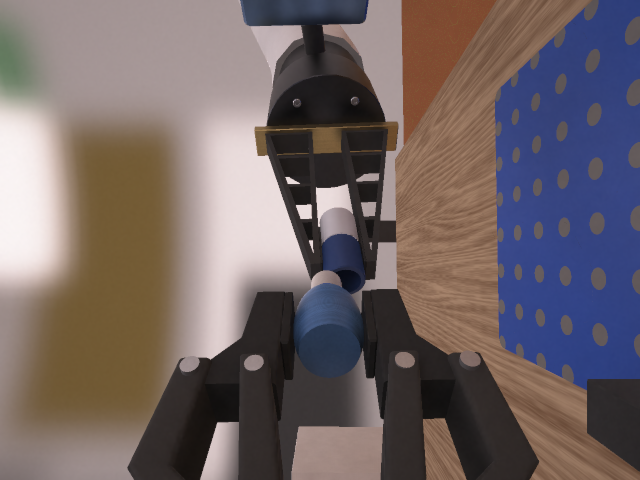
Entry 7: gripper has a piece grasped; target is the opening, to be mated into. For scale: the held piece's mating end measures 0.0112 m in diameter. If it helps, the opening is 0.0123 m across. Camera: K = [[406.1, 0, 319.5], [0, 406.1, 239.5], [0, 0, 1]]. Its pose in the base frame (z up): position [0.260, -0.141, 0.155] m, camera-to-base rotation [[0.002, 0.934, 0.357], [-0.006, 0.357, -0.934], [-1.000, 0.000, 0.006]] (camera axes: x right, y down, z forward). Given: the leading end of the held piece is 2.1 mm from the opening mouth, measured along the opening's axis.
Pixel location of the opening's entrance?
(344, 281)
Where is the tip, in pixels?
(326, 283)
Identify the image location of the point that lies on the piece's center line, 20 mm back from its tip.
(327, 309)
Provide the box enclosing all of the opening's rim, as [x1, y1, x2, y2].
[328, 269, 361, 293]
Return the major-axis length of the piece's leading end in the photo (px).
29 px
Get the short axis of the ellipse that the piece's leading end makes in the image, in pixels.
26 px
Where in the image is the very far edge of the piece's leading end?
(327, 296)
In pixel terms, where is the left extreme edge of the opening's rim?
(328, 283)
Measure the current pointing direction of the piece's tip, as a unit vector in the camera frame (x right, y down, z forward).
[-0.01, -0.30, 0.95]
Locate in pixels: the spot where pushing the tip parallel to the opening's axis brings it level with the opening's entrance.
(325, 279)
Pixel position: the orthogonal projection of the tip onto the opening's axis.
(345, 285)
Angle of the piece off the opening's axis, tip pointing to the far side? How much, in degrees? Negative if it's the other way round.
21
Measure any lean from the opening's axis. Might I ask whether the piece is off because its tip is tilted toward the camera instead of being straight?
No
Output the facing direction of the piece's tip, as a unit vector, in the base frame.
[0.06, -1.00, 0.01]
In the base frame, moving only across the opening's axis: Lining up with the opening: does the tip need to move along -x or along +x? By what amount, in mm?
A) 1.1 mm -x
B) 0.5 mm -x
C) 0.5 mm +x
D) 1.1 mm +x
D
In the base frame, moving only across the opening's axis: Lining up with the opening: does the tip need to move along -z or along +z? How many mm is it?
-z, 7.1 mm
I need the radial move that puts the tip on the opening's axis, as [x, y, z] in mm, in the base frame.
[1.1, -0.7, -7.1]
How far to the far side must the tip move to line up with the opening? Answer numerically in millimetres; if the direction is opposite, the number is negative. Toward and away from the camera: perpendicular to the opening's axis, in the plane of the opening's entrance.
1.9
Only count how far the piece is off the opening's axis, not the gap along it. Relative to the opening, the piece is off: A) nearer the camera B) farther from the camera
A
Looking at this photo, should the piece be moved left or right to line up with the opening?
It should be moved right.
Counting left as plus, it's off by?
7.0 mm
